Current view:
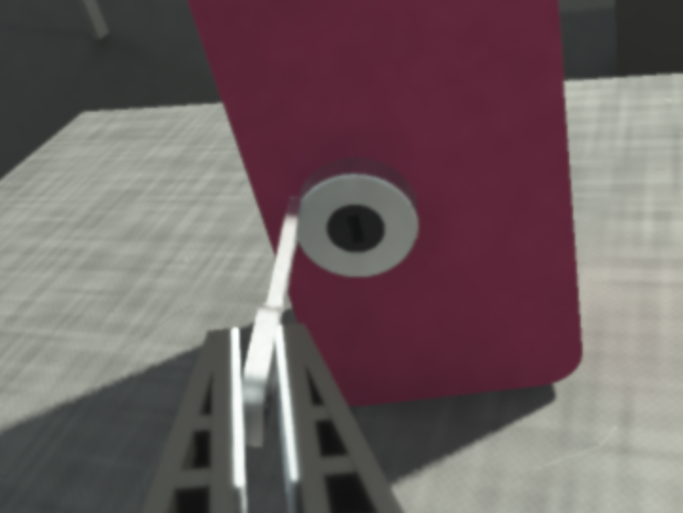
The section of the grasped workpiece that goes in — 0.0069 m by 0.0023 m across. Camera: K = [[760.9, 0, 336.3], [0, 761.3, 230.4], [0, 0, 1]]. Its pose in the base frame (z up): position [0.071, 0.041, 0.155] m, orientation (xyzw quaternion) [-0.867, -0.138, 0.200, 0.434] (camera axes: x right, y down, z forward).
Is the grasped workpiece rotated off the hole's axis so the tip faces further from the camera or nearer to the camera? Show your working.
Tip at x=296, y=201
50 mm back along its center line: x=254, y=414
If it were straight, that would be at x=261, y=381
The difference has a component of 37.1 px further from the camera
At about 4.52 px/mm, that's 37.1 / 4.52 = 8.2 mm
Its tail end leans asin(8.2 / 50) = 9° that way, so its tip points nearer to the camera
Answer: nearer
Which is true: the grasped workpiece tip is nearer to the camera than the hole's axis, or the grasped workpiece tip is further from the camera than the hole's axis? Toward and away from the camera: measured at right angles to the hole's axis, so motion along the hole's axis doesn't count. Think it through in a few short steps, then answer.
Tip at x=296, y=201, hole at x=355, y=229
Gap along the axis ≈ 6.7 mm
Pushed straight in, it lands at x=299, y=184
Its miss has a component of 37.3 px nearer to the camera
Scale that way ≈ 3.91 px/mm
Offset = 37.3 / 3.91 = 9.5 mm
Answer: nearer
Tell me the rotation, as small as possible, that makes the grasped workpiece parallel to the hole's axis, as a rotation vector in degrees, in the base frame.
[-8, -3, 4]
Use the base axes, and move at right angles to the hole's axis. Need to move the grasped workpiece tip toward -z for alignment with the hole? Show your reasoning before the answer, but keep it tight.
Move to the right ≈ 13.1 mm, along [0.88, 0.35, -0.34]
Move further from the camera ≈ 9.5 mm, along [-0.31, -0.12, -0.94]
z: 13.1 × -0.34 + 9.5 × -0.94 = -13.4 mm
Answer: yes
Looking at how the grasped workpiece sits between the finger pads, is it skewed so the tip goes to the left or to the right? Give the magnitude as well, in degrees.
right, 13°
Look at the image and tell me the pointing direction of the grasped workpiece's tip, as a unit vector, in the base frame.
[-0.30, 0.94, 0.15]
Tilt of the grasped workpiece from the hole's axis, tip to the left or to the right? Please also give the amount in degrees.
right, 1°
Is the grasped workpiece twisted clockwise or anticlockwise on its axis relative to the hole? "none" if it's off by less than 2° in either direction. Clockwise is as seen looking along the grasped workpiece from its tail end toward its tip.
clockwise
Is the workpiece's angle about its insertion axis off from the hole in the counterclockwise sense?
No.
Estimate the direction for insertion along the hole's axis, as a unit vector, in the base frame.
[-0.37, 0.93, 0.00]
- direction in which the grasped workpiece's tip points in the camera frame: [0.10, -0.69, 0.72]
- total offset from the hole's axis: 16.2 mm
